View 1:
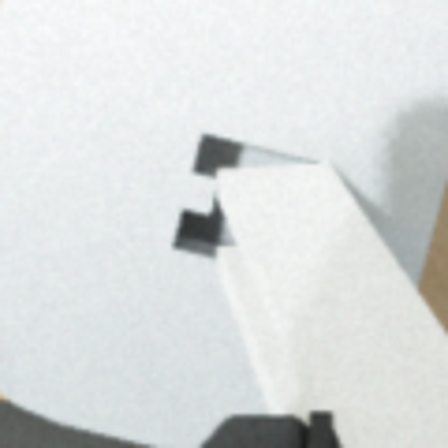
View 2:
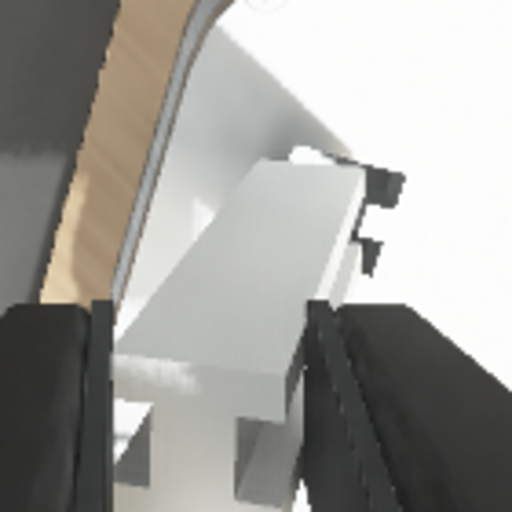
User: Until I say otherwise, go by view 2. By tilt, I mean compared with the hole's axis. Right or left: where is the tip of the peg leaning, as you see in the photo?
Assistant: right

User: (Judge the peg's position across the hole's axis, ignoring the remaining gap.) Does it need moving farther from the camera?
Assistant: Yes.

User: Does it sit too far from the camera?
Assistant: No.

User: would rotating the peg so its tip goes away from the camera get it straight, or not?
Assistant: no

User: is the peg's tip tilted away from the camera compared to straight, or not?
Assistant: yes

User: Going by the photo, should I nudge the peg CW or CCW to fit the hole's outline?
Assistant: Nudge it 15.0° CW.

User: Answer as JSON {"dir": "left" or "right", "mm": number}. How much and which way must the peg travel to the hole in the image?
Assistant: {"dir": "right", "mm": 3}

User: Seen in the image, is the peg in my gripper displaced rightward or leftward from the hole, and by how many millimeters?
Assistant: Leftward, 3 mm
